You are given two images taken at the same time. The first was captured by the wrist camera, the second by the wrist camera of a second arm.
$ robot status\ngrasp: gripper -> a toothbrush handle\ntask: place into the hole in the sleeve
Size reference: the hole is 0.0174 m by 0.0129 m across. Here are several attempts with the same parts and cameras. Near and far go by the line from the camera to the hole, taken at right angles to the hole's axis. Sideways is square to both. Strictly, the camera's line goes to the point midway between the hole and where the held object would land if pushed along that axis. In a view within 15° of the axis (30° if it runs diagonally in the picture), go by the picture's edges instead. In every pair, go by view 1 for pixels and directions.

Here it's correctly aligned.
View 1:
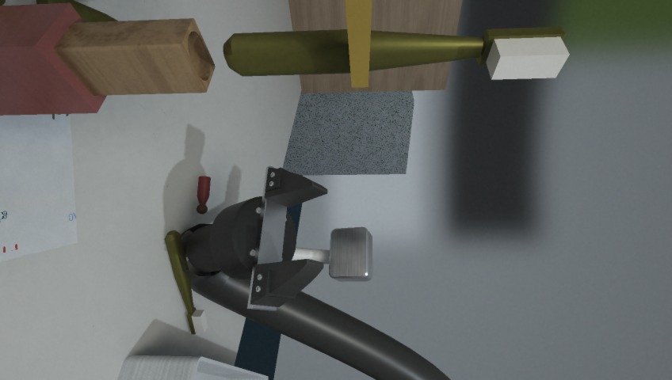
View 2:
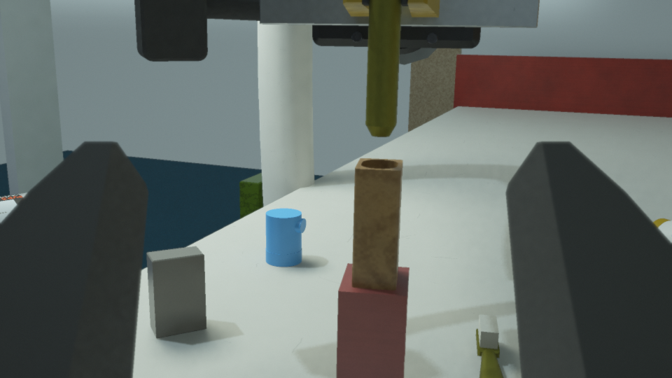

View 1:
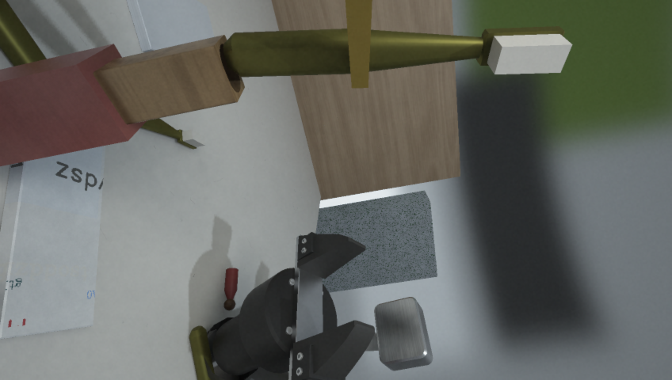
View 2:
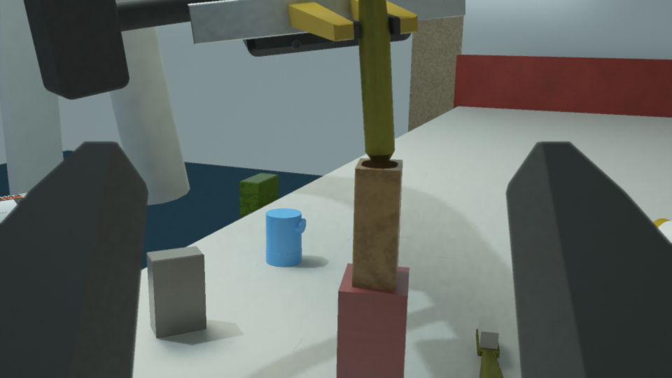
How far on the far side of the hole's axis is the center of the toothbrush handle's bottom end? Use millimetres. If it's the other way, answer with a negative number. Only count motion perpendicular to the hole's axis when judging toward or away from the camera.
-1
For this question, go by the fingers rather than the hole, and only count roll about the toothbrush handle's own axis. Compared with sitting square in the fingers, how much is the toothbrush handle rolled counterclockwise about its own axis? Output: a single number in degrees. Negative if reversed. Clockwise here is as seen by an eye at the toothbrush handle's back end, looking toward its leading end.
-14
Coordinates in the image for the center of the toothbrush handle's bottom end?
x=228, y=55
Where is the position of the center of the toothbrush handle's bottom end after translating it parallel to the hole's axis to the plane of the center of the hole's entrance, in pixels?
x=225, y=56
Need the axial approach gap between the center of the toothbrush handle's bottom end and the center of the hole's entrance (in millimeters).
1

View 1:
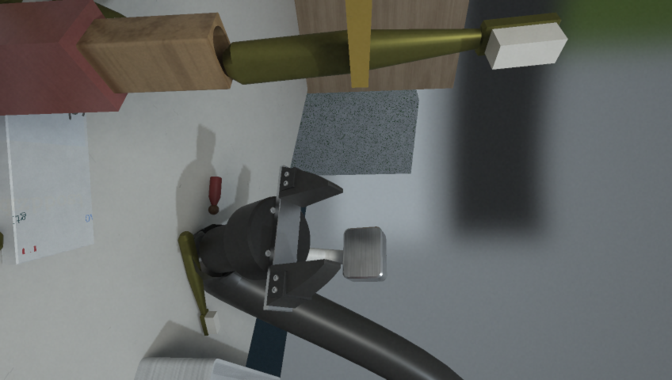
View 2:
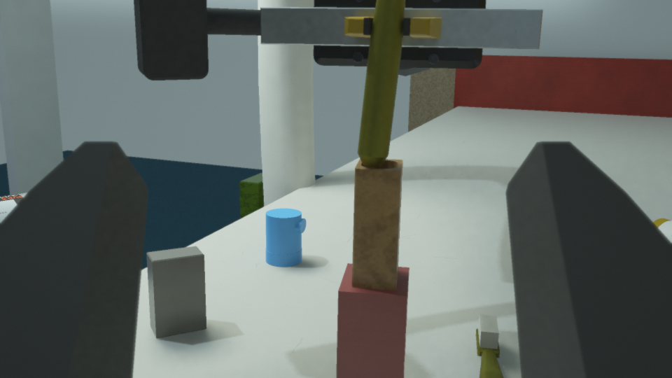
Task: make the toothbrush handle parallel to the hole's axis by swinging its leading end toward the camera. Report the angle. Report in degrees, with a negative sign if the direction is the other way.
-3
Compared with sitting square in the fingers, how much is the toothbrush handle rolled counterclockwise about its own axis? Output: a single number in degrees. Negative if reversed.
0
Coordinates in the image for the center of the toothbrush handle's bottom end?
x=227, y=65
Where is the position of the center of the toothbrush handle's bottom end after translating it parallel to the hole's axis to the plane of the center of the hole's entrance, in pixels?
x=226, y=65
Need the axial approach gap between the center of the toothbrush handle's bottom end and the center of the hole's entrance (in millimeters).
0

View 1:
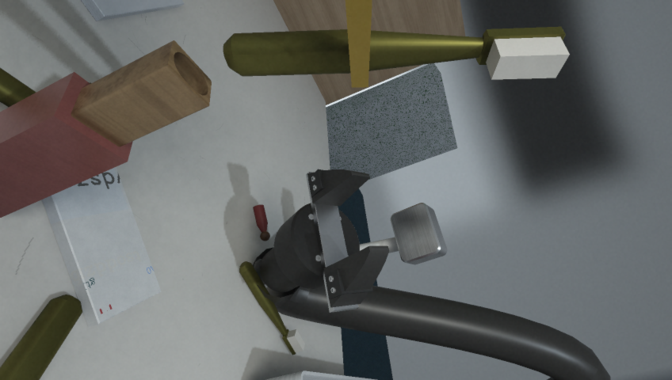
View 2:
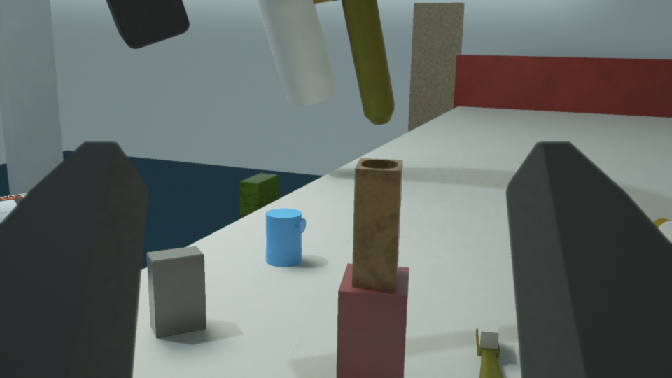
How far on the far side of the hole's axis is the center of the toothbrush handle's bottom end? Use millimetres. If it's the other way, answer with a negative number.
0
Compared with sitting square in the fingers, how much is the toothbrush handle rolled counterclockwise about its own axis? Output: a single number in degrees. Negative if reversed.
0
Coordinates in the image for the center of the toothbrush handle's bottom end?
x=228, y=55
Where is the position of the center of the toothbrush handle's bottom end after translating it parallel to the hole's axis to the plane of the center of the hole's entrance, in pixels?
x=191, y=73
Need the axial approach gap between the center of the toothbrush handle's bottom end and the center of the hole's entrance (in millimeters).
16
